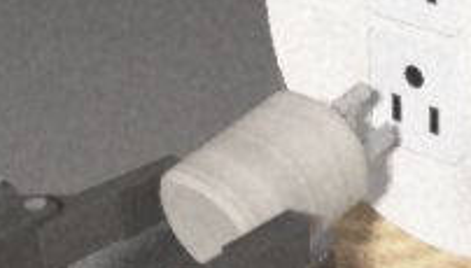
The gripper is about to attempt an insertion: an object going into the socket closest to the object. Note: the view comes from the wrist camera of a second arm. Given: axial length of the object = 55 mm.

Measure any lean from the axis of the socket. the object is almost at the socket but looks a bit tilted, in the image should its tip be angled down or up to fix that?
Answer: its tip should be angled down.

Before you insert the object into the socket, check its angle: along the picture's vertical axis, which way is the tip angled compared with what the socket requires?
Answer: Up

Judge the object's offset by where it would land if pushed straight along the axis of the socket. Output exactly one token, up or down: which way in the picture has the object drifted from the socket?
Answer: up

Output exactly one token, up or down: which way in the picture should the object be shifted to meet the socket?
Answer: down

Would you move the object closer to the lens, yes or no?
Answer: Yes

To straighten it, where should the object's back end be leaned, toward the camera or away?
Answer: It should be leaned toward the camera.

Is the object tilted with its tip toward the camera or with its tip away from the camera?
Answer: It's tilted 8° with its tip toward the camera.
